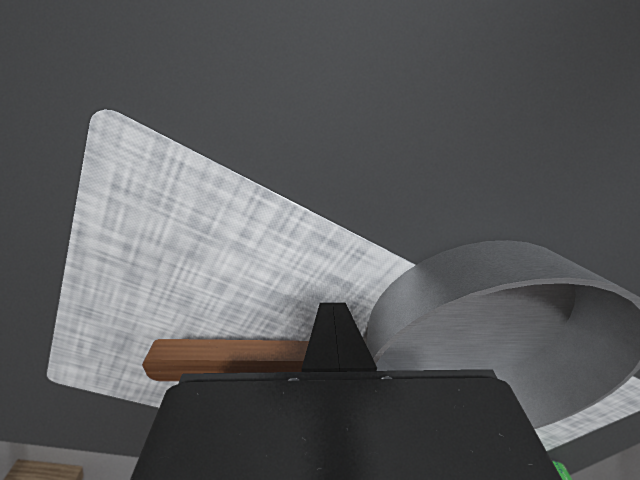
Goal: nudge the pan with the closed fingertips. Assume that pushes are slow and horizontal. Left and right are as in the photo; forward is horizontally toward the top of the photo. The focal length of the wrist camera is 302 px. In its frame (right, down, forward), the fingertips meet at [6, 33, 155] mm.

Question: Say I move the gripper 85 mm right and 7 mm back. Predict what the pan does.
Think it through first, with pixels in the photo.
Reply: The push goes from [332, 304] to [492, 311].
In the photo, it goes mostly right.
The center of mass is at [464, 339]. Projected to the push's height, it's at [477, 366].
The push's line passes above the center of mass.
Pushing right, above the center of mass, turns it clockwise.
Answer: It slides, and turns clockwise by about 25° (seen from above).

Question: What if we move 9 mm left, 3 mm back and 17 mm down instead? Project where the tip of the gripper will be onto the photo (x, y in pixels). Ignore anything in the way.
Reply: [314, 285]

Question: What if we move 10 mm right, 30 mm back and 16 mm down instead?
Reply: [346, 319]

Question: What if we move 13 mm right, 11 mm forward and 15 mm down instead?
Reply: [354, 269]

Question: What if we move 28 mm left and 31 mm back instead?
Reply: [282, 343]

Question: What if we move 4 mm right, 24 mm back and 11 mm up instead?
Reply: [339, 351]

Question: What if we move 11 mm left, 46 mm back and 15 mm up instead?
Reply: [312, 382]
